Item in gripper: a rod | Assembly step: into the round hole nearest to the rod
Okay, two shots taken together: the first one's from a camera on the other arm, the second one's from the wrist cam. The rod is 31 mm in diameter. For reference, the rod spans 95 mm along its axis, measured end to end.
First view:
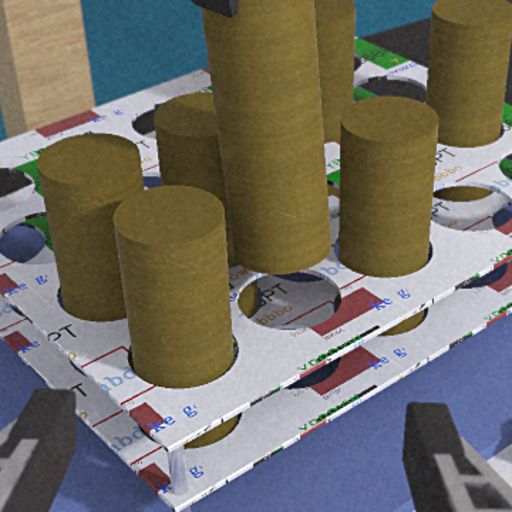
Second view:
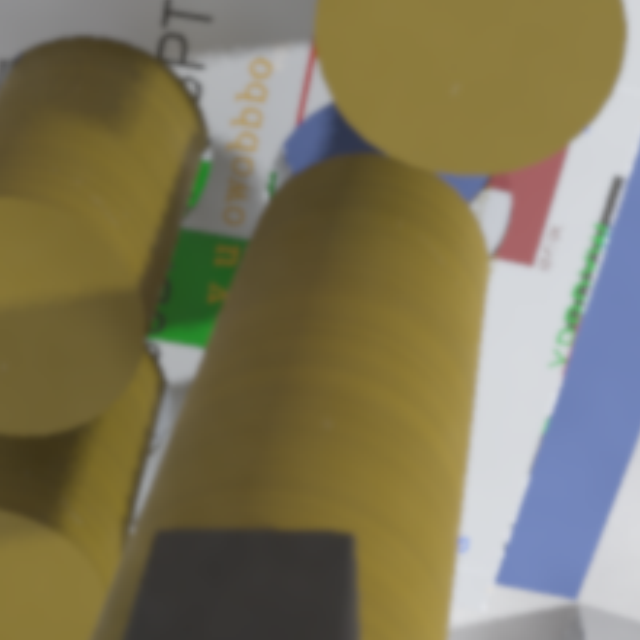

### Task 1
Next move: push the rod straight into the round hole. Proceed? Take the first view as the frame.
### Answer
Not yet. Swing the rod's back end 4 deg right and 3 deg toward the camera, pivoting on its tip. Shift the rod 2 mm right and 1 mm toward the camera. Then guide it straight in.
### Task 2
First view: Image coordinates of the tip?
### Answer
[282, 248]
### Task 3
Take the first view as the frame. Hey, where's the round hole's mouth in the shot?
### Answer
[289, 297]
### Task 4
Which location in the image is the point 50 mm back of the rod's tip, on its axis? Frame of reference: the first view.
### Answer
[267, 99]
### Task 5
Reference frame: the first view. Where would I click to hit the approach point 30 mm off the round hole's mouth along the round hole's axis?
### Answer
[287, 219]
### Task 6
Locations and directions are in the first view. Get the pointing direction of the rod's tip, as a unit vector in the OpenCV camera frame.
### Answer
[0.09, 0.81, 0.58]
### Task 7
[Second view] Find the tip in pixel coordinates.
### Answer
[370, 262]
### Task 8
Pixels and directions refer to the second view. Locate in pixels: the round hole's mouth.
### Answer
[388, 202]
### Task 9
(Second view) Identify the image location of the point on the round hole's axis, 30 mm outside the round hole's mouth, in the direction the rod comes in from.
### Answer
[385, 303]
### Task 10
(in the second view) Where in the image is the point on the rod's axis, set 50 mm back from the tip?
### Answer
[314, 481]
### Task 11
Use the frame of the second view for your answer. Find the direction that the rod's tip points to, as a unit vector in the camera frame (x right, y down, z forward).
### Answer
[0.14, -0.68, 0.72]
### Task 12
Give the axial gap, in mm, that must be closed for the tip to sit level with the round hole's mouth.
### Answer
19 mm
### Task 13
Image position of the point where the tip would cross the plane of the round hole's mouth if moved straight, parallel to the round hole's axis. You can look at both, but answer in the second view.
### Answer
[373, 202]
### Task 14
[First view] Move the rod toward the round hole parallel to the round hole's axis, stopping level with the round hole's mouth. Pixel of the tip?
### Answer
[283, 295]
